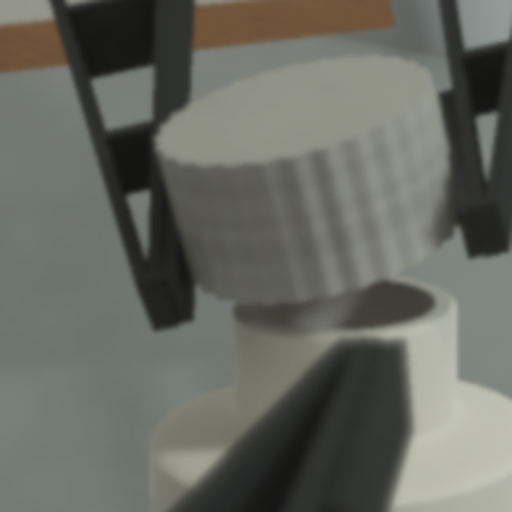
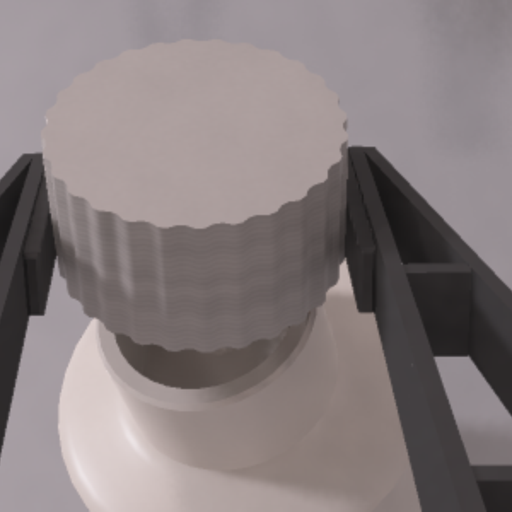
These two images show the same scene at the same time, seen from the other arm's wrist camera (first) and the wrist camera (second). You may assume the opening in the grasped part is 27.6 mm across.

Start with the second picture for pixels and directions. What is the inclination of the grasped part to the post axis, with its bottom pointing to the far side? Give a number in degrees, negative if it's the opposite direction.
-4
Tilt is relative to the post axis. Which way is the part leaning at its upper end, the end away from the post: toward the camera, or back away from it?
Back away from it
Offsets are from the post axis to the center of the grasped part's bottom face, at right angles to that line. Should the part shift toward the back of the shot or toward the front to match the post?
Toward the front
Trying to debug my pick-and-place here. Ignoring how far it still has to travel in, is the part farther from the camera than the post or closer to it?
Farther
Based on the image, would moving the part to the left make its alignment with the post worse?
No
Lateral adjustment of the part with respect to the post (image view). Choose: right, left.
Left
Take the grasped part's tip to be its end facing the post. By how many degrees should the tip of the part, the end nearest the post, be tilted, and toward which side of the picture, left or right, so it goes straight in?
14° to the right
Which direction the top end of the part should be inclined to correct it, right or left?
It should be inclined to the left.
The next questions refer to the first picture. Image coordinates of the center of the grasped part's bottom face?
(327, 240)
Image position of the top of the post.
(344, 302)
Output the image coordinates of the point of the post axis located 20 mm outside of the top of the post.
(343, 137)
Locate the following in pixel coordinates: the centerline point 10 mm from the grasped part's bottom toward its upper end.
(307, 162)
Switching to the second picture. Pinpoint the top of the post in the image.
(202, 306)
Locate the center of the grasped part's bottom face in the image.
(199, 243)
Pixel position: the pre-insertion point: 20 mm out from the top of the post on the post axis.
(154, 194)
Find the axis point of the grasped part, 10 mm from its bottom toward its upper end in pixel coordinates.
(195, 174)
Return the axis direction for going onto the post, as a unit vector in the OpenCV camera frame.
[0.31, 0.73, 0.62]
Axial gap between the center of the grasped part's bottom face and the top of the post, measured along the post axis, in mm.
8 mm
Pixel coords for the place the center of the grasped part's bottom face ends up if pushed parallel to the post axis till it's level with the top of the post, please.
(217, 287)
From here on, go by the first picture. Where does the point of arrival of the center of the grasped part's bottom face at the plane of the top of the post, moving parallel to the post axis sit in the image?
(328, 308)
